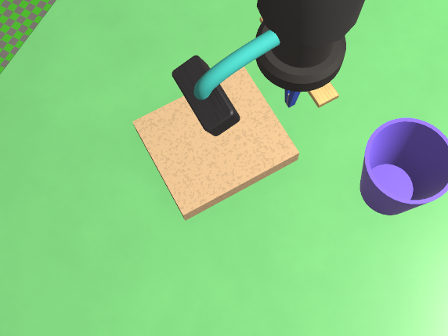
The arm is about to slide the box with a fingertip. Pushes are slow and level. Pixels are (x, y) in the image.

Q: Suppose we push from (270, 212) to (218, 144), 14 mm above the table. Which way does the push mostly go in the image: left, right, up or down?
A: up

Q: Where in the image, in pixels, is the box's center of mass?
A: (215, 140)

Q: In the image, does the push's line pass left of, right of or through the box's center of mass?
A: Through it

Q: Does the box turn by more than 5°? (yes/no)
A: no
